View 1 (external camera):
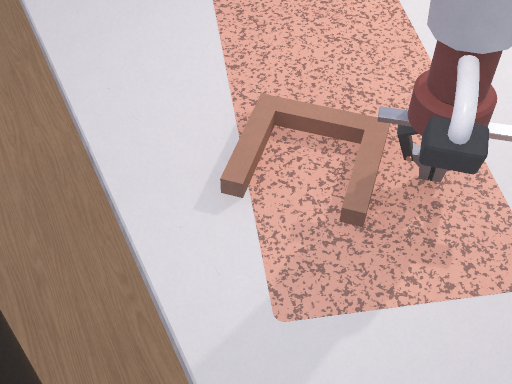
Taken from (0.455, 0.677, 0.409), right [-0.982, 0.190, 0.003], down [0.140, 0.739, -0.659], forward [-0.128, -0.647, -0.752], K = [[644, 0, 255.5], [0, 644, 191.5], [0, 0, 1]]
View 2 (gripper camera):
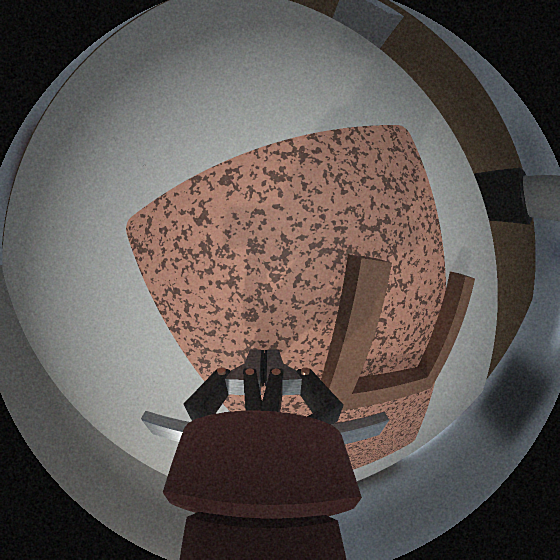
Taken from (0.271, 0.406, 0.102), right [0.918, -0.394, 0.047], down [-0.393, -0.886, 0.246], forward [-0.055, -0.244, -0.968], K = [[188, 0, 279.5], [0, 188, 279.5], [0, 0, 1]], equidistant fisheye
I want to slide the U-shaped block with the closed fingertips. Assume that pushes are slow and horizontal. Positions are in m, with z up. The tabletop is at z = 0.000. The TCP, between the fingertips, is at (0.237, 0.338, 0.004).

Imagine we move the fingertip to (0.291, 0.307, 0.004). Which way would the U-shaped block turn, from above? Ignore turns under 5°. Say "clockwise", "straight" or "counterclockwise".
straight
